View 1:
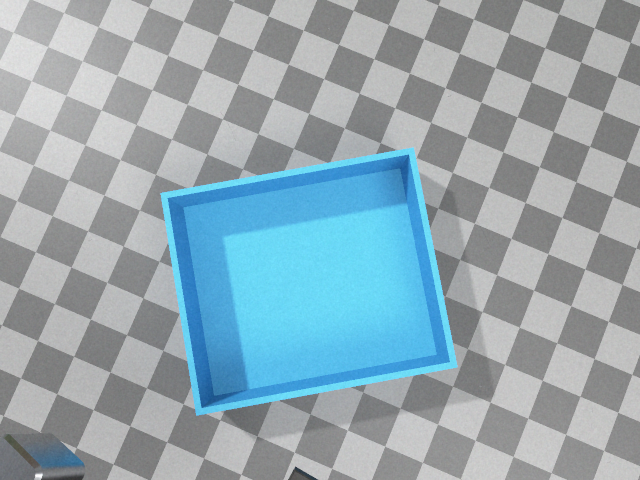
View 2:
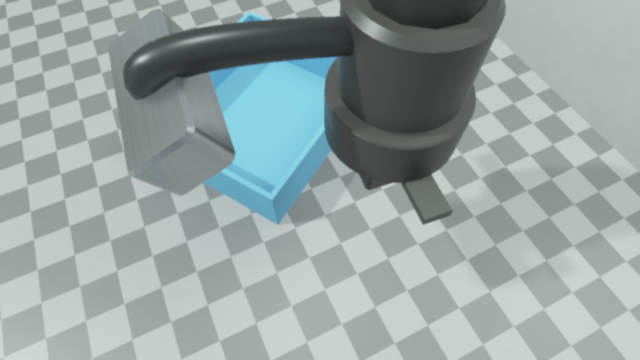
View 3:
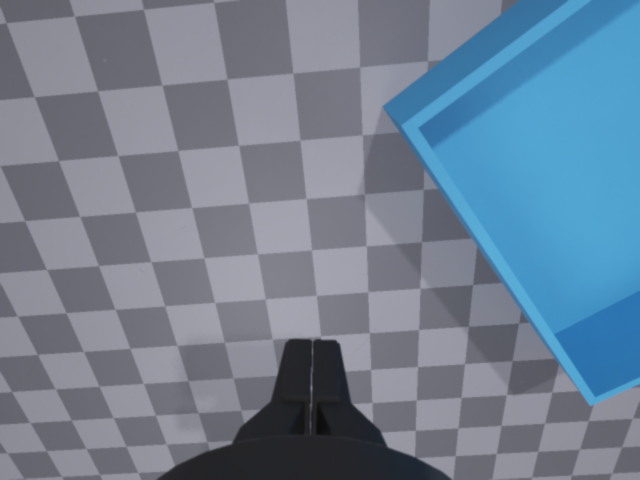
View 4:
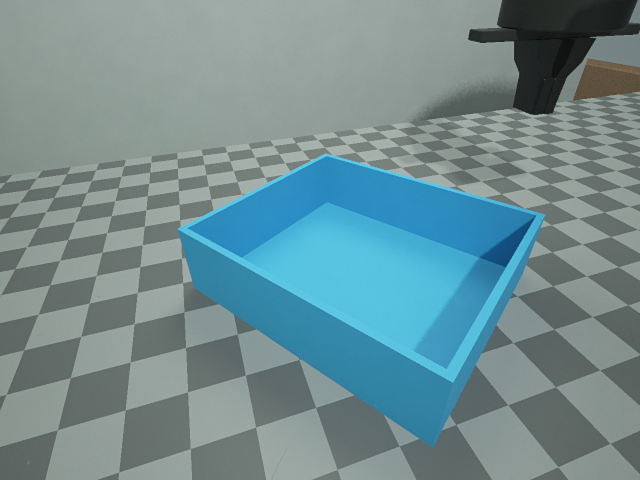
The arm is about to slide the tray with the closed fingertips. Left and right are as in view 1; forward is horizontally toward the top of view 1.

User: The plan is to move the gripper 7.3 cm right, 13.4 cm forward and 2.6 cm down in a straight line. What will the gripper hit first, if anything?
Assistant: Nothing
